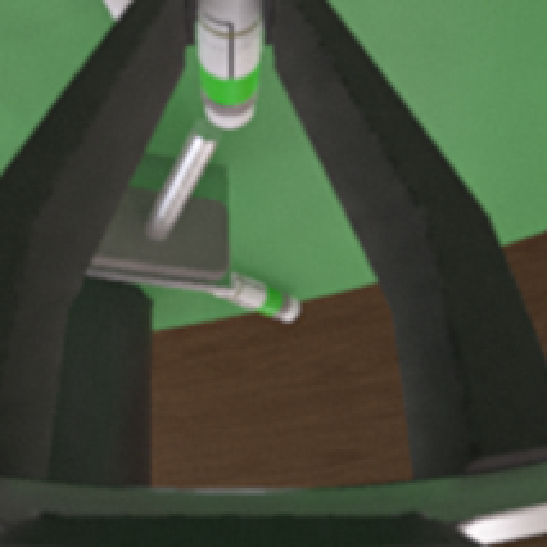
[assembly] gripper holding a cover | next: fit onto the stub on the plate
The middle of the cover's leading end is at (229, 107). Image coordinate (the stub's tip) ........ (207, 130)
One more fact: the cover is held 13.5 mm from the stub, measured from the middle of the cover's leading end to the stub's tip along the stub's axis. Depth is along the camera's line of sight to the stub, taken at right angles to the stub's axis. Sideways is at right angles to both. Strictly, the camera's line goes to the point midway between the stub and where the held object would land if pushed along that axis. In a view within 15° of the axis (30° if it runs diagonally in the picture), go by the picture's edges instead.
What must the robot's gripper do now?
Tilt the cover's rear end 12° to the right and 18° away from the viewer, pivoting on its leading end. Move the cover 2.4 mm to the left and 0.7 mm away from the viewer. Then guide it straight on.

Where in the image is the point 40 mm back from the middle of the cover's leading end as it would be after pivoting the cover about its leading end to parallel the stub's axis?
(283, 2)

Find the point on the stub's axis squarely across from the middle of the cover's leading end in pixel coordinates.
(222, 101)

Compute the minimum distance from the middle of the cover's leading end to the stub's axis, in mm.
2.5 mm
